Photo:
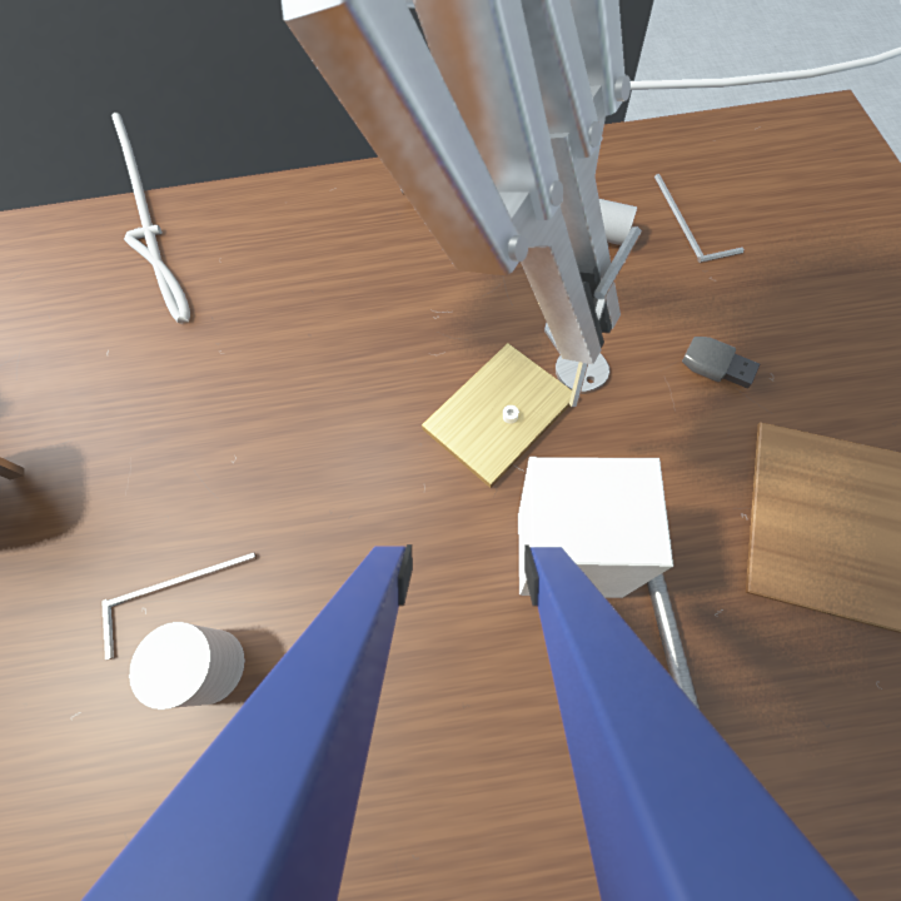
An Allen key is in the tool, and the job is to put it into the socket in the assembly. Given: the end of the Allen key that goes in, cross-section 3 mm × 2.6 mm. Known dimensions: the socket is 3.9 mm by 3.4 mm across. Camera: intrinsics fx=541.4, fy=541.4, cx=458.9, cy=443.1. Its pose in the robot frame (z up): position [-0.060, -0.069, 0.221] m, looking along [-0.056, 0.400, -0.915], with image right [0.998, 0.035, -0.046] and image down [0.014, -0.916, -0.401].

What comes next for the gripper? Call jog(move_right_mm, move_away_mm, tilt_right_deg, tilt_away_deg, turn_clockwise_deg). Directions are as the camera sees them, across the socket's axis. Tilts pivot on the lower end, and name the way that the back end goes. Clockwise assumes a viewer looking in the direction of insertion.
jog(-23.1, 12.7, 2, 1, 14)

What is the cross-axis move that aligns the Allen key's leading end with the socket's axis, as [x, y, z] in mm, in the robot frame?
[-20.3, 16.8, 0.0]

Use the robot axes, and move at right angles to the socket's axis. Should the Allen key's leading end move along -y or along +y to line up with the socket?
+y

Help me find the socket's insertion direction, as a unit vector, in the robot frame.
[0.00, 0.00, -1.00]

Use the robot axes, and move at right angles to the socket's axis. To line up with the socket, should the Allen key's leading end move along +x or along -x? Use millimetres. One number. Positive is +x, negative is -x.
-20

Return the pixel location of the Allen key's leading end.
[573, 403]

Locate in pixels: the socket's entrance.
[510, 412]

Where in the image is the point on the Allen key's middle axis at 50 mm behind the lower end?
[595, 318]

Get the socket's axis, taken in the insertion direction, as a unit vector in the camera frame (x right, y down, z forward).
[0.05, 0.40, 0.91]

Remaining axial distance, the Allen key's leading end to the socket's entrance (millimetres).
40 mm

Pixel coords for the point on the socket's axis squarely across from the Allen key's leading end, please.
[515, 362]

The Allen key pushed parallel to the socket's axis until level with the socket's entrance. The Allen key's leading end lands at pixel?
[559, 448]
